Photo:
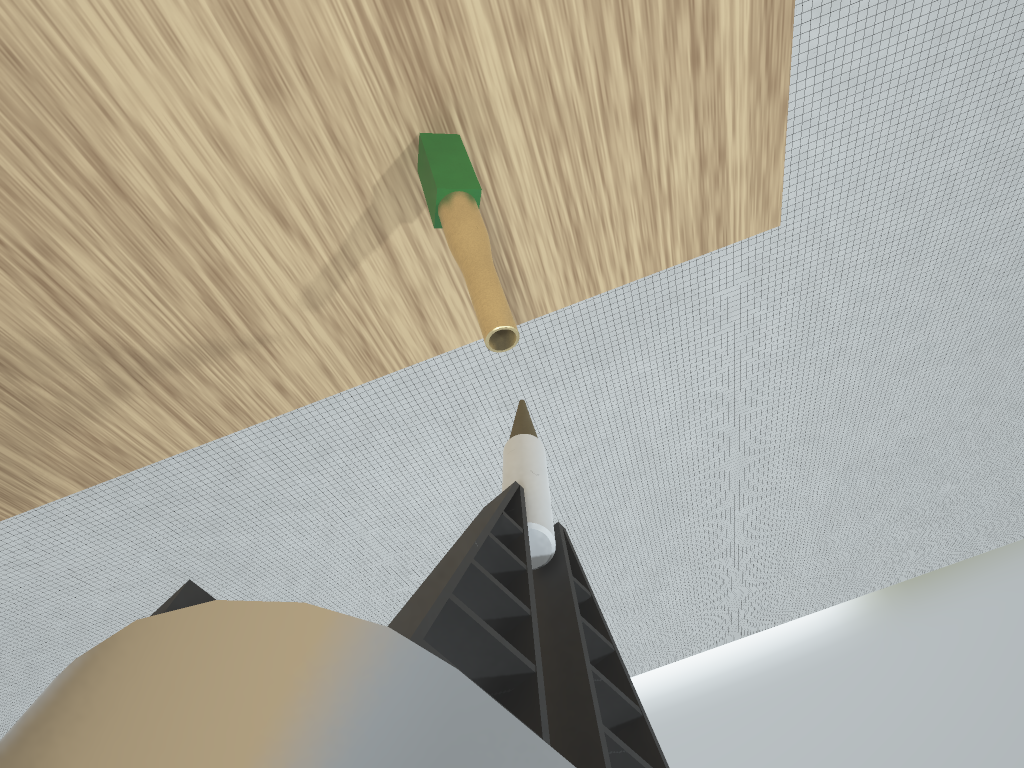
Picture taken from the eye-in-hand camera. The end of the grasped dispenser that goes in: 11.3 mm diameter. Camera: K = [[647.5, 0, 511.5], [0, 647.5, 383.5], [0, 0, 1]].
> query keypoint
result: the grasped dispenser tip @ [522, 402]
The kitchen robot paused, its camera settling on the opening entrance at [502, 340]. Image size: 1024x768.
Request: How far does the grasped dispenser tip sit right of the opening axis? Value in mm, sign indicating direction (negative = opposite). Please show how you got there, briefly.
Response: Tip at [522, 402], opening at [502, 340]
Gap along the axis ≈ 34.8 mm
Pushed straight in, it lands at [501, 341]
Its miss has a component of 1.7 px left
Scale that way ≈ 2.39 px/mm
Offset = 1.7 / 2.39 = 0.7 mm
Final answer: -0.7
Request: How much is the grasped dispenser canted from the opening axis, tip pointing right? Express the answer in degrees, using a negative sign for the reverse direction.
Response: 6
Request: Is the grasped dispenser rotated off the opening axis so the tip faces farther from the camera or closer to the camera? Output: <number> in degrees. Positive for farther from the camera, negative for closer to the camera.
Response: 31
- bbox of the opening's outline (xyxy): [488, 329, 516, 350]
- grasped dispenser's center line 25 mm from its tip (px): [523, 427]
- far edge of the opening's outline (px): [505, 349]
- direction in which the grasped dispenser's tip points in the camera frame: [0.00, -0.33, 0.94]
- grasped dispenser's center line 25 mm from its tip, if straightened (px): [539, 453]
